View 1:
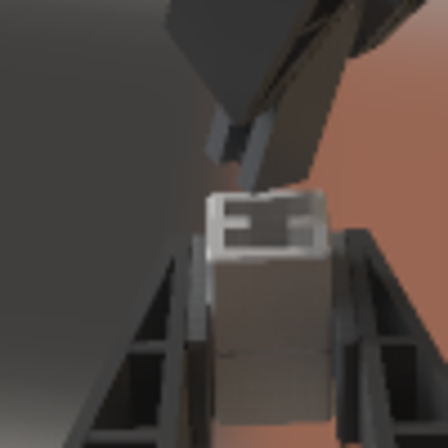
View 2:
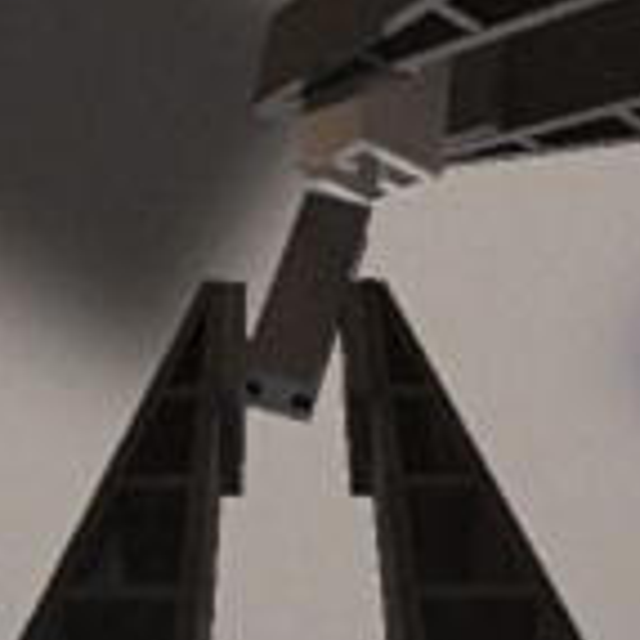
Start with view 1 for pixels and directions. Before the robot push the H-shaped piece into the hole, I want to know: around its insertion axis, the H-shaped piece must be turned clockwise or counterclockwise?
Clockwise
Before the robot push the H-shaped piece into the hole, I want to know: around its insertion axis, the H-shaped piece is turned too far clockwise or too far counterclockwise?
Too far counterclockwise
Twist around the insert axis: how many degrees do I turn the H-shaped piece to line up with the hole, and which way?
39°, clockwise
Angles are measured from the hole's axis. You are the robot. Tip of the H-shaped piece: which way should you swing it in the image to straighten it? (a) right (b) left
a
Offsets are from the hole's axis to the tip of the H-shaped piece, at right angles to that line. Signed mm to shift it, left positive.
-1.2 mm
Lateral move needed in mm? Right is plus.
1.2 mm
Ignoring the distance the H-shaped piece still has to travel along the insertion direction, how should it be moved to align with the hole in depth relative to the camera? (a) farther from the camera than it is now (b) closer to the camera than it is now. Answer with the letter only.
b
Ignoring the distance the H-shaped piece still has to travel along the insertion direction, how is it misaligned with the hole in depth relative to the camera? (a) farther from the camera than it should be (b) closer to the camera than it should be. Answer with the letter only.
a
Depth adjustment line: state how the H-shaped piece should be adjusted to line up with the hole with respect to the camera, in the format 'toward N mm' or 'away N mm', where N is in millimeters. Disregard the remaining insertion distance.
toward 6.9 mm
